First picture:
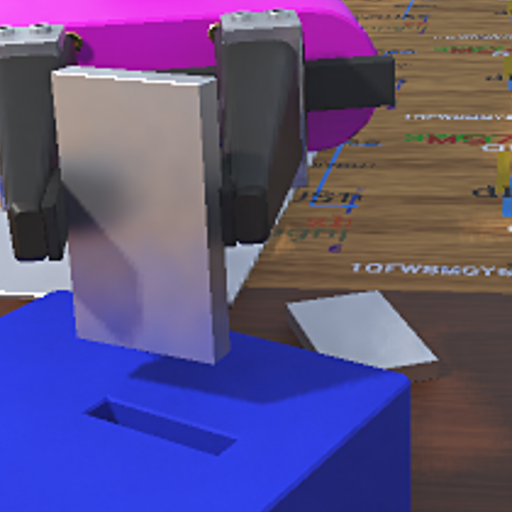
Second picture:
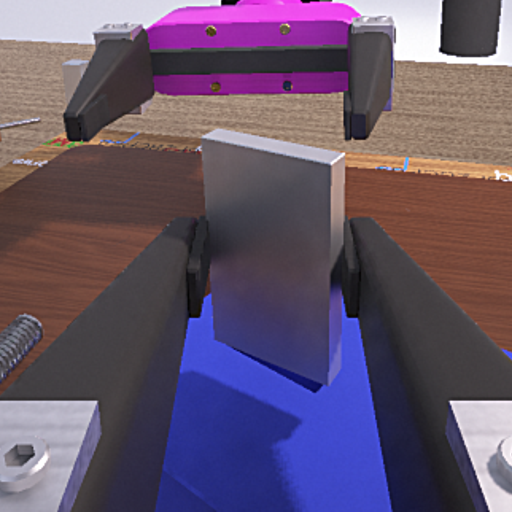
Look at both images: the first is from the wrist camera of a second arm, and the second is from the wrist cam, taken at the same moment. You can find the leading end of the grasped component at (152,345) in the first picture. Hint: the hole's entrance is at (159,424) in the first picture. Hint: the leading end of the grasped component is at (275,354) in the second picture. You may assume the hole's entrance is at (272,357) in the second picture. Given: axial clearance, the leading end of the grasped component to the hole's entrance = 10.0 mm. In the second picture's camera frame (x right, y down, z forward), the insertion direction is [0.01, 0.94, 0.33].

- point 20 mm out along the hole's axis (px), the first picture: (150,320)
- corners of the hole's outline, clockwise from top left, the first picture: (85,412), (107,397), (238,437), (216,454)
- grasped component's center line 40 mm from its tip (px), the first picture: (136,129)
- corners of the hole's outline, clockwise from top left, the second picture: (219,339), (235,327), (330,376), (315,391)
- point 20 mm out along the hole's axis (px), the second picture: (271,286)
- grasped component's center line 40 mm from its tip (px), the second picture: (271,188)
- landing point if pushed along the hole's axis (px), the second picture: (275,391)
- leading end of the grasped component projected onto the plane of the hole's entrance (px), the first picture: (156,394)
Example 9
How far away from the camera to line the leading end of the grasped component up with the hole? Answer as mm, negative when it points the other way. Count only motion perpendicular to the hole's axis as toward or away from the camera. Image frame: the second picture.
11
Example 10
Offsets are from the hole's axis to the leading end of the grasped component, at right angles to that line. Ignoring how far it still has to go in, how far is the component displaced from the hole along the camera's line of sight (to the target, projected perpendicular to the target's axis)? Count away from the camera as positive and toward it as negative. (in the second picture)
-11 mm
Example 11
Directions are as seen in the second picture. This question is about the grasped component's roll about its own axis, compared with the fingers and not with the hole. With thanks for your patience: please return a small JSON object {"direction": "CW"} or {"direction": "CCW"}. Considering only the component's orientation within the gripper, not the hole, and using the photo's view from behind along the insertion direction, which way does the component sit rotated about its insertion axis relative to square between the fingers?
{"direction": "CW"}
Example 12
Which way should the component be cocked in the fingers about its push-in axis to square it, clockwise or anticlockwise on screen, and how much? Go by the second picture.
anticlockwise, 31°
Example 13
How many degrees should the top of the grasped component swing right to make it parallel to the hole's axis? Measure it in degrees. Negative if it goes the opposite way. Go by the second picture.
1
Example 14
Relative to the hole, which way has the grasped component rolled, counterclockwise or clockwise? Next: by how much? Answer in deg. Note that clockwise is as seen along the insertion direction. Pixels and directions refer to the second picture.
counterclockwise, 7 degrees
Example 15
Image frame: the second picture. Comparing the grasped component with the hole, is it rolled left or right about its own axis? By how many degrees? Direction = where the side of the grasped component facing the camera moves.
right, 7 degrees
